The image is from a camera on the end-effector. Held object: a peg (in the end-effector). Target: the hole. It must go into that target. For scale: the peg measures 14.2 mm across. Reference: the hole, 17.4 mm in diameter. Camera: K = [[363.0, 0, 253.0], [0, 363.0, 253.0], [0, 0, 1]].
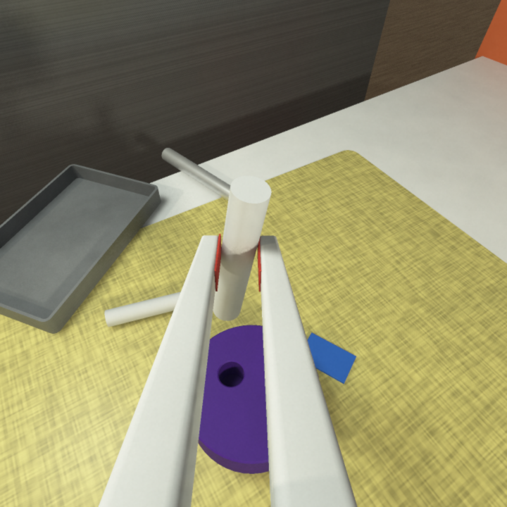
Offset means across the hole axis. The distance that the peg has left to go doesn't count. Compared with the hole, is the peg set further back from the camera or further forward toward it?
Further back

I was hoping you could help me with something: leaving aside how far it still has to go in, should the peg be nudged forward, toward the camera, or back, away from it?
forward

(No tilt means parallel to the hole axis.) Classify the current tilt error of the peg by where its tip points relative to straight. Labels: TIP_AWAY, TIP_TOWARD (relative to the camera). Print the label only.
TIP_AWAY

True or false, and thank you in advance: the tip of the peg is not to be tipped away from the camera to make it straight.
True

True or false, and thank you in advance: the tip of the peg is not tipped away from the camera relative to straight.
False

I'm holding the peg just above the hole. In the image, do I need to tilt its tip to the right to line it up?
Yes

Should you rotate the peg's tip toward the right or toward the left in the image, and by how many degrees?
Toward the right, 8°

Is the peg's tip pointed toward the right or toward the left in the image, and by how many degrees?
Toward the left, 8°
